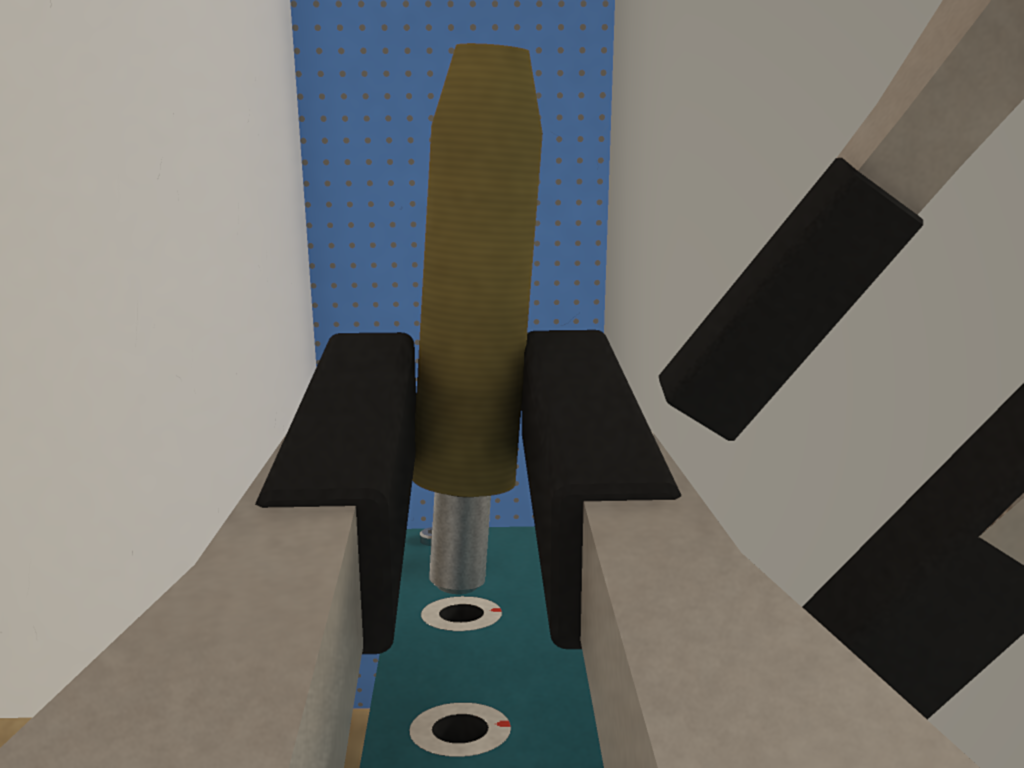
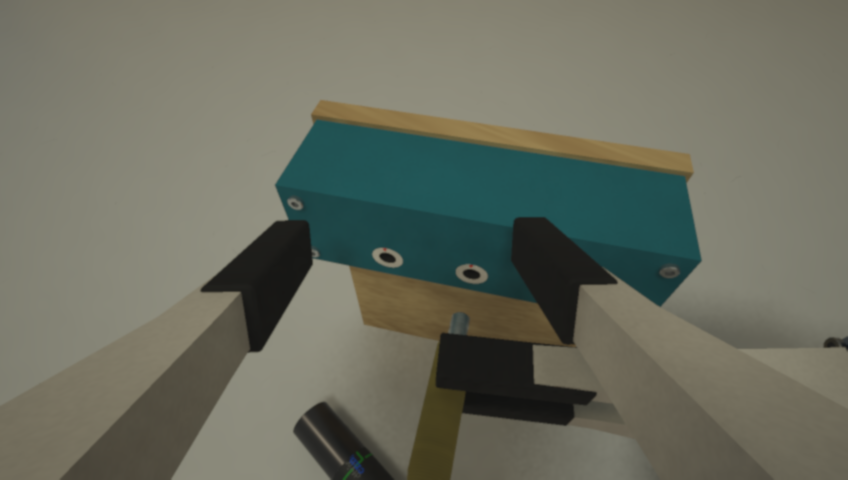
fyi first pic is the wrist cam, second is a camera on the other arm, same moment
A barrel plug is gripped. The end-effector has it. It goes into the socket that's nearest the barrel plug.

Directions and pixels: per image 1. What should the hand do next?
Tilt the barrel plug's rear end 5° left, pivoting on its leading end. Move the barrel plug 0.05 cm towards the camera. Then guide it straight in.
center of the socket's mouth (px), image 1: [460, 728]
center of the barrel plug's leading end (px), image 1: [456, 586]
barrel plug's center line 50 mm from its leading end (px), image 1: [491, 60]
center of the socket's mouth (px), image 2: [471, 274]
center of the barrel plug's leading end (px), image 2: [461, 315]
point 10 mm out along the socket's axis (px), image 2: [466, 301]
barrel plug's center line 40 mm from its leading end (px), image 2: [432, 457]
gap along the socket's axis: 1.52 cm
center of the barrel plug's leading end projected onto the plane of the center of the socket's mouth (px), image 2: [469, 274]
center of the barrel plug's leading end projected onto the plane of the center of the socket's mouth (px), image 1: [459, 725]

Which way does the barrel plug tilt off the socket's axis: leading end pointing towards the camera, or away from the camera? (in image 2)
away
